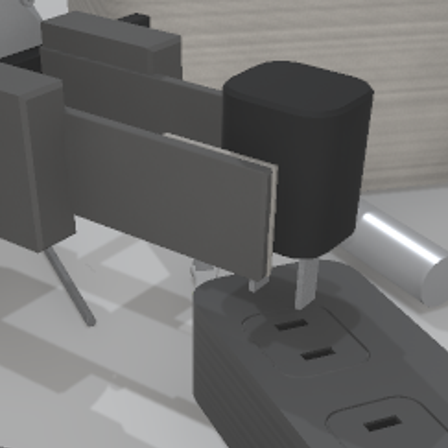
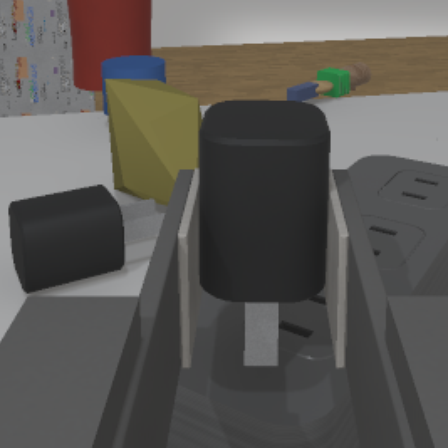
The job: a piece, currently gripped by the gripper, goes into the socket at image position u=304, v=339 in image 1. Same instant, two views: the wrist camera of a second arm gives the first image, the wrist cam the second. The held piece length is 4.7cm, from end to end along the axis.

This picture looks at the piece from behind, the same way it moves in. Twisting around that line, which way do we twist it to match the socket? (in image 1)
Clockwise.
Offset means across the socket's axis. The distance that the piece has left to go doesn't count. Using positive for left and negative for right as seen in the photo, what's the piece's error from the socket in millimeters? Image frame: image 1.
+6.0 mm
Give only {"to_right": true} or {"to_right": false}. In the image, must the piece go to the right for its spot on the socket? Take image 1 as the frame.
{"to_right": true}
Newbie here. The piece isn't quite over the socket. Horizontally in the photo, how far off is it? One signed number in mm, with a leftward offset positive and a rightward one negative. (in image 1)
+6.0 mm
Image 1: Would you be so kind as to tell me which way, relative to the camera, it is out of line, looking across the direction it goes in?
Away from the camera
